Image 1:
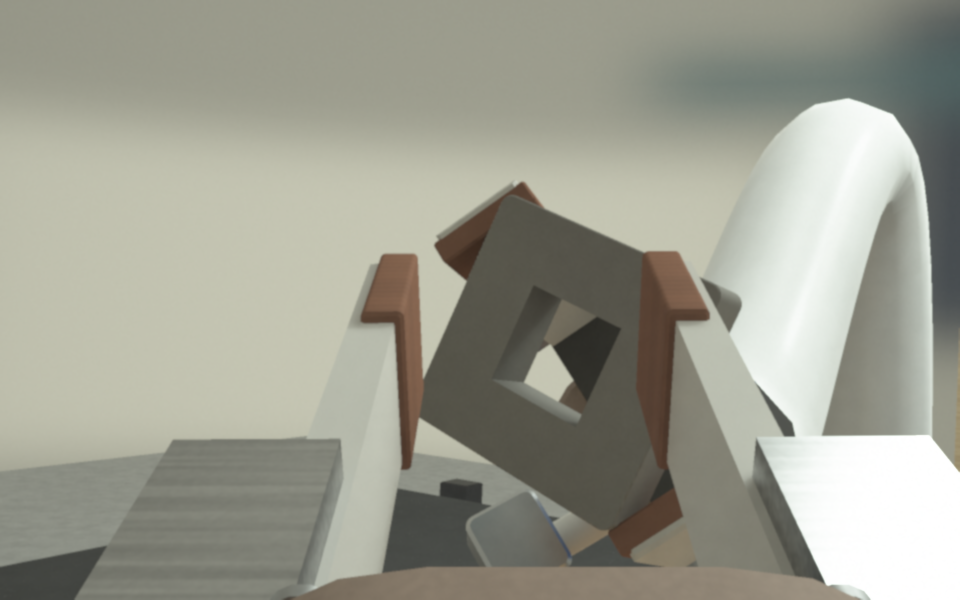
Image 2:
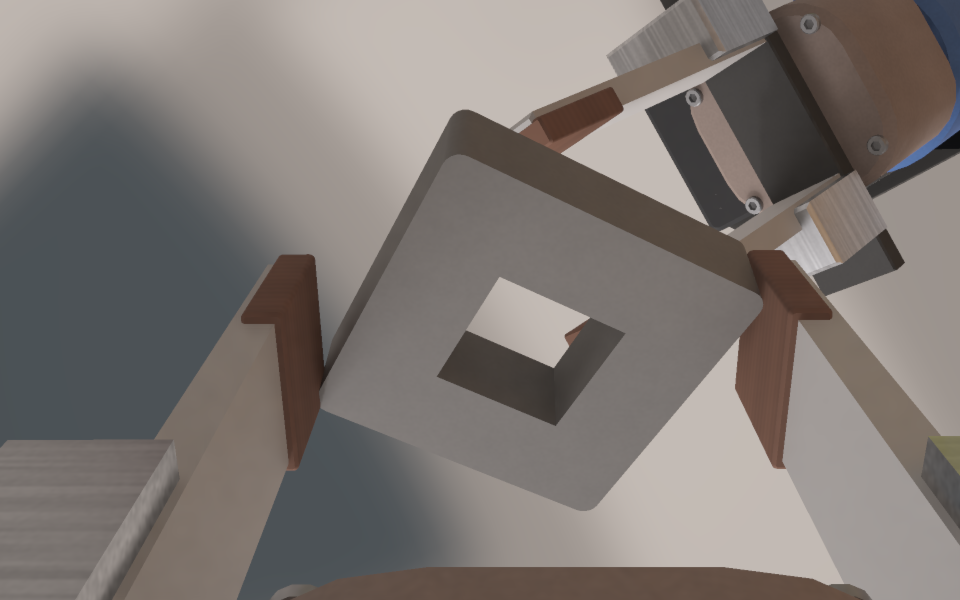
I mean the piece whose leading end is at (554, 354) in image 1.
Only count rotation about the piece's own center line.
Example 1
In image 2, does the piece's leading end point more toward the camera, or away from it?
away
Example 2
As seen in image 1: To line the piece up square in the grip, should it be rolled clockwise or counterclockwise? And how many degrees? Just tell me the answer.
clockwise, 28.1°
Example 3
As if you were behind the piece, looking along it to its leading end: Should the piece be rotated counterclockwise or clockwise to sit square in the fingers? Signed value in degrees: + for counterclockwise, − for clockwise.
28.1
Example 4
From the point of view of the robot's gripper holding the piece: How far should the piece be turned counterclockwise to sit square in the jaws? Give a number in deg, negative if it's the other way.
28.1
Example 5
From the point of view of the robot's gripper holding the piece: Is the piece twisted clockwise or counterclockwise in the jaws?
clockwise
